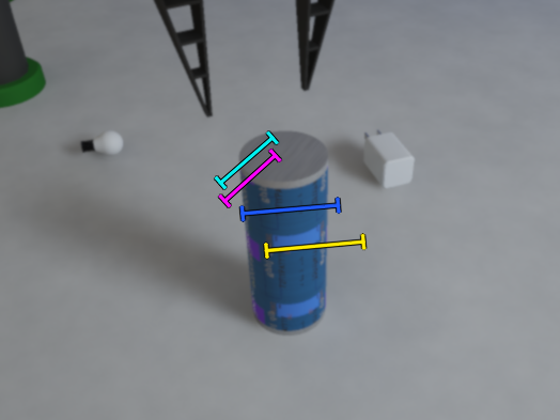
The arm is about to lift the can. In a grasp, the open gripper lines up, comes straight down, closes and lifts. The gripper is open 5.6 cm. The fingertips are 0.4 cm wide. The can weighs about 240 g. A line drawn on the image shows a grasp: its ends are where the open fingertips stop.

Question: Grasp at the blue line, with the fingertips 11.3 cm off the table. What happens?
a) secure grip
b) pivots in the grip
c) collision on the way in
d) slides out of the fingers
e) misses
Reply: d
